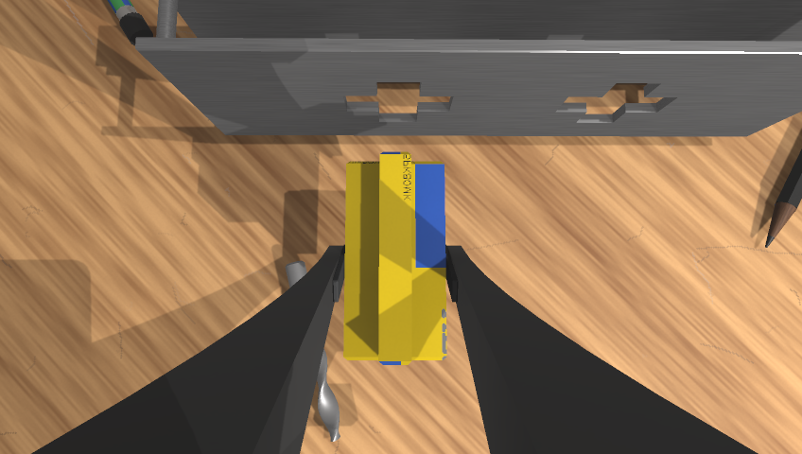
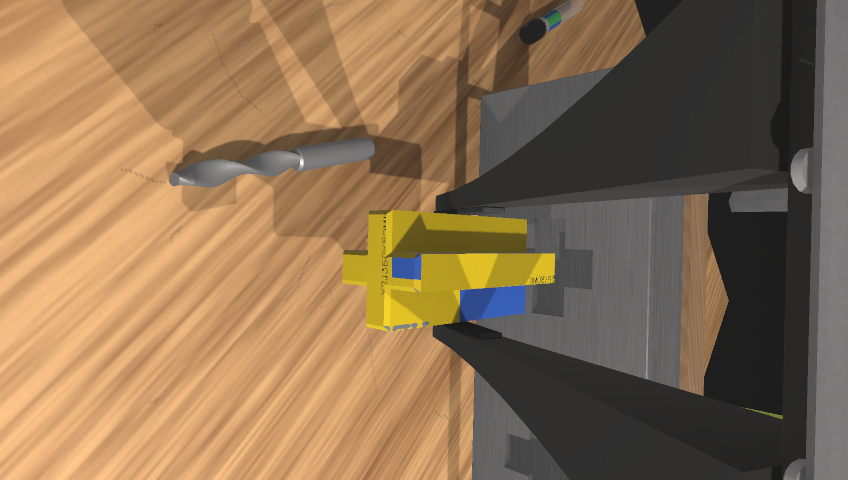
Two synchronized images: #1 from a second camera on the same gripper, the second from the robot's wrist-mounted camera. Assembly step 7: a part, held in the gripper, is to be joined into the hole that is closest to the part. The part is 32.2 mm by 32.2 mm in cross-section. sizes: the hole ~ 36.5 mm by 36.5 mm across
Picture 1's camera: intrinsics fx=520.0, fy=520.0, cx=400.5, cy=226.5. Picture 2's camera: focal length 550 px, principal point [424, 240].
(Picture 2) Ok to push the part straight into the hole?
Yes. It's lined up and straight, so push it straight in.
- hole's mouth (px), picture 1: [398, 104]
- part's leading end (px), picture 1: [395, 164]
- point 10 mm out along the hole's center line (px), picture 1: [398, 132]
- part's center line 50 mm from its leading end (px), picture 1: [395, 314]
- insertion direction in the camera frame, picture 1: [0.00, -0.99, 0.14]
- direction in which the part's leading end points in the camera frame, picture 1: [0.00, -0.99, 0.14]
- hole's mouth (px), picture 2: [548, 266]
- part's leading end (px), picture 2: [516, 265]
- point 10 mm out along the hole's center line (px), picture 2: [533, 267]
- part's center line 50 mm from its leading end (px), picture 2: [413, 268]
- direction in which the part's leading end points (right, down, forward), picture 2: [0.71, 0.02, 0.71]
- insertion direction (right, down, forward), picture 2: [0.71, 0.02, 0.70]
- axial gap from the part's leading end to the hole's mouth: 21.4 mm
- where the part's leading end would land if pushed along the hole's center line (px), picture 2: [549, 264]
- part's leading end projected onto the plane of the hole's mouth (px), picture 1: [395, 103]
